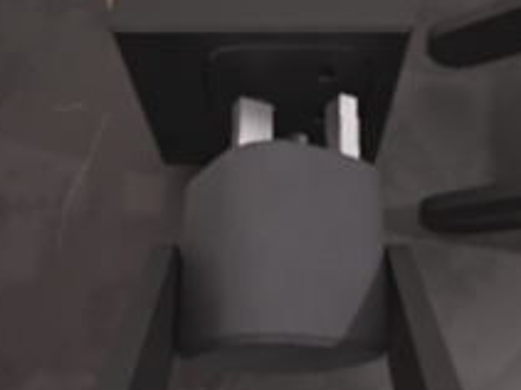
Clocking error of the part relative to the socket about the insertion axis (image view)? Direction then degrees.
CW 29 deg
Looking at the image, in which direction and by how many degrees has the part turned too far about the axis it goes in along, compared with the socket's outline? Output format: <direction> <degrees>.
clockwise 29
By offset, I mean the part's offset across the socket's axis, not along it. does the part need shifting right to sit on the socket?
yes
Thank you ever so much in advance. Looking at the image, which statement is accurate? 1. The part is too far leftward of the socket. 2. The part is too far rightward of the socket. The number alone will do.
1
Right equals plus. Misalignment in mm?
-1.6 mm
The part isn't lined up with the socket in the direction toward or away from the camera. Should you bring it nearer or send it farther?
Farther
